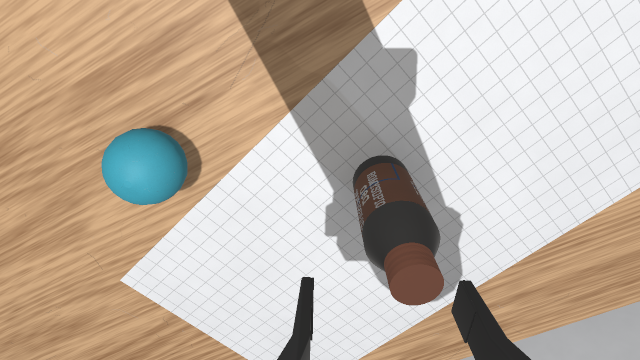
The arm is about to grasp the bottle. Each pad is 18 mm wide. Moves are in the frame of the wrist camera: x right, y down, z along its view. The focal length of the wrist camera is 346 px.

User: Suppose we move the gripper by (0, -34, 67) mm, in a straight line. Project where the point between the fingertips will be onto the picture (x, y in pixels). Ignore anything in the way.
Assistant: (364, 206)

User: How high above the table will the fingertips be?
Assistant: 67 mm

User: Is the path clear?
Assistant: No.

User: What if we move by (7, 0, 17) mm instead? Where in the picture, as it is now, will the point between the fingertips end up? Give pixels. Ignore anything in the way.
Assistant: (391, 282)

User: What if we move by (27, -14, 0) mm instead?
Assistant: (445, 262)

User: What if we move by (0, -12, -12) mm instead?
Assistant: (390, 275)

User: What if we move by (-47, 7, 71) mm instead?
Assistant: (290, 268)
